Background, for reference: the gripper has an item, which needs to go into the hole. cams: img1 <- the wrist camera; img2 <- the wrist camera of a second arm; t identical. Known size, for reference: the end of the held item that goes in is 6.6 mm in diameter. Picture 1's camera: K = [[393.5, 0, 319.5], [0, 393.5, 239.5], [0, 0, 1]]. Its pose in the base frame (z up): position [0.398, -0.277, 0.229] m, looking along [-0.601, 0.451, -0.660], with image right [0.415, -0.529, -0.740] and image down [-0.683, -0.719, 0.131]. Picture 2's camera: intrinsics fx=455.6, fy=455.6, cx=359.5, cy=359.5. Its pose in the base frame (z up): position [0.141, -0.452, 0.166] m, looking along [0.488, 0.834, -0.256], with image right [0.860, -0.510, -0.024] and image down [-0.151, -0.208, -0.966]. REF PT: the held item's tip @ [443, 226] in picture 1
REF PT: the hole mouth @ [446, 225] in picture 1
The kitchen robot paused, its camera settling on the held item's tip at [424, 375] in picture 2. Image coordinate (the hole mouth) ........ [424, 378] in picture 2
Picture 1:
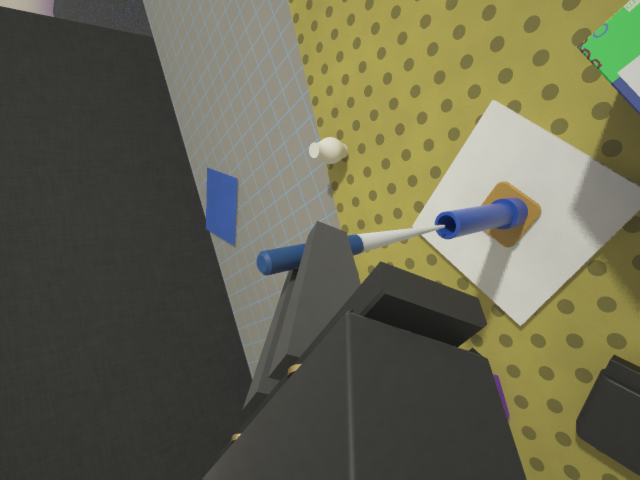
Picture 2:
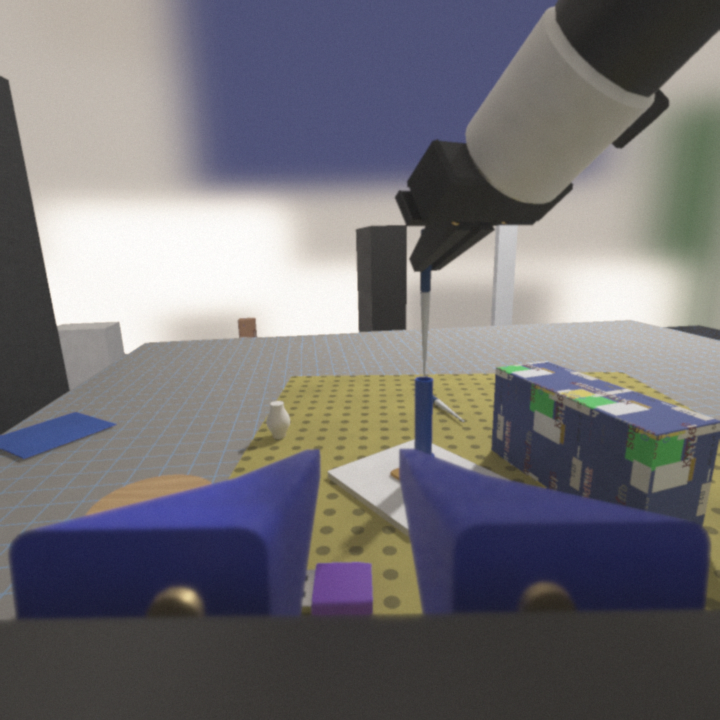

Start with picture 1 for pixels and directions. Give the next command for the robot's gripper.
It's lined up and straight, so push it straight in.
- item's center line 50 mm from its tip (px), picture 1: [366, 242]
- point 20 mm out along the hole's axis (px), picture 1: [419, 230]
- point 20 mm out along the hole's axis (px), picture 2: [424, 349]
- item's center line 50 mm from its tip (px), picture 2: [425, 299]
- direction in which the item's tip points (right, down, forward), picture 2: [0.02, 0.97, 0.26]
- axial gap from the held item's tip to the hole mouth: 2.7 mm
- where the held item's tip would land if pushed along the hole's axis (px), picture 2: [424, 378]
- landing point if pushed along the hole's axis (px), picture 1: [446, 225]
